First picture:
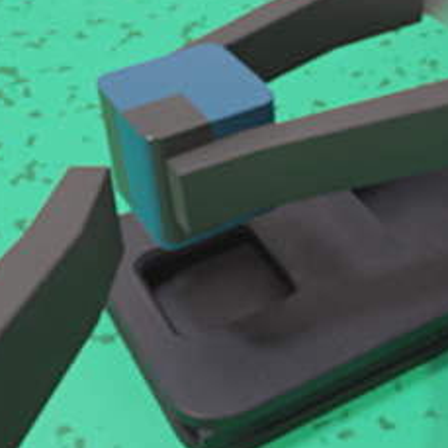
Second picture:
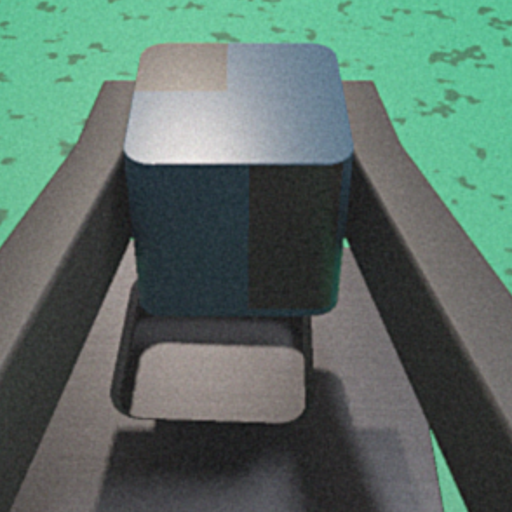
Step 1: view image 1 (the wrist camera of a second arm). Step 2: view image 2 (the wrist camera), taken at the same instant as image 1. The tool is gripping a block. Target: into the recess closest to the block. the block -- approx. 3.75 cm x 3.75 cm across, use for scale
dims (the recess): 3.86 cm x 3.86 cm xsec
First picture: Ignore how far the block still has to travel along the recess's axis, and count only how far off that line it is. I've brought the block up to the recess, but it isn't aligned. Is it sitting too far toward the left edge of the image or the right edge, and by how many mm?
The left edge, 2 mm
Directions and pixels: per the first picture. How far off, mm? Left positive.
2 mm
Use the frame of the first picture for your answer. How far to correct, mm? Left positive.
-2 mm
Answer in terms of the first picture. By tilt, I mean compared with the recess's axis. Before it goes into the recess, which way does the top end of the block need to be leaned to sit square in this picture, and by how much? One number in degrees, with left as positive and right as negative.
2°
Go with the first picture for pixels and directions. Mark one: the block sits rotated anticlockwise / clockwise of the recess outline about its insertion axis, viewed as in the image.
anticlockwise
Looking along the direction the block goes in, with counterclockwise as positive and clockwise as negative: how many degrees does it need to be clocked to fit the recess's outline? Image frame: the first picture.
-2°
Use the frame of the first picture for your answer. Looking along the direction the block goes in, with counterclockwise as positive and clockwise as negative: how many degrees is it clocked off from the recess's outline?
2°
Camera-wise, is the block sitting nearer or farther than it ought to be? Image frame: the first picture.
farther
